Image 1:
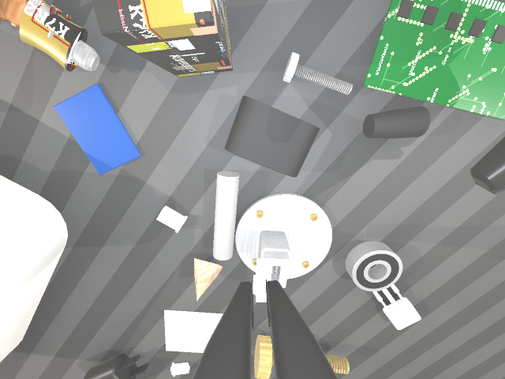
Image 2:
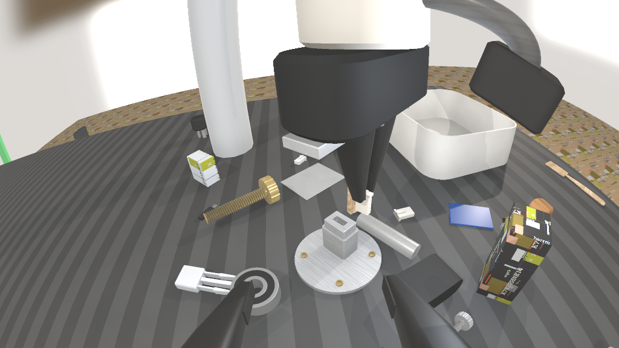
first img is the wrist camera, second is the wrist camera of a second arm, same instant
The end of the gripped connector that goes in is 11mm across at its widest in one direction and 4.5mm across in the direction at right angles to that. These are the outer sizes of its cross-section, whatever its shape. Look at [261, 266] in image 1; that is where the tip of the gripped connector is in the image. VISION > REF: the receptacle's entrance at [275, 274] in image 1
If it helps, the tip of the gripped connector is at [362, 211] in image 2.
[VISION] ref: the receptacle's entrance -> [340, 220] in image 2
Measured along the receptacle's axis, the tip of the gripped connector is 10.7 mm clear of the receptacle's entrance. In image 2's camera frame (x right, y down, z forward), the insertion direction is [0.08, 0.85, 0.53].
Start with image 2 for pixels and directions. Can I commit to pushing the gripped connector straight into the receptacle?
Not yet. Tilt the gripped connector's back end 4.2° toward the camera, pivoting on its tip. Roll it 6.5° clockwise, as seen from its back end. Move the gripped connector 17 mm left and 1 mm away from the camera. Then slide it straight in.

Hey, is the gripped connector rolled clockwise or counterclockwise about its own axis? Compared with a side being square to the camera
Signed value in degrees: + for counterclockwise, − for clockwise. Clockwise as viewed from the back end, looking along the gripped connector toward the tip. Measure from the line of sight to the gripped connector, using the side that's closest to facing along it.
-30.1
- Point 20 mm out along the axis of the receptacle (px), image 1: [279, 300]
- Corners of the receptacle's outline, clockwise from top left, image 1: [272, 265], [280, 266], [278, 281], [270, 281]
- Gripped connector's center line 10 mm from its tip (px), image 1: [261, 279]
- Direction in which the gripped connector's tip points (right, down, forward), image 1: [0.06, -0.34, 0.94]
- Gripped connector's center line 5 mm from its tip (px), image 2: [363, 206]
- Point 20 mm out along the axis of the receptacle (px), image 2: [339, 200]
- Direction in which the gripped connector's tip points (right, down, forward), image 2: [0.05, 0.88, 0.47]
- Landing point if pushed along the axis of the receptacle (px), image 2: [362, 222]
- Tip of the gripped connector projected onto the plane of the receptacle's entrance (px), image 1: [260, 254]
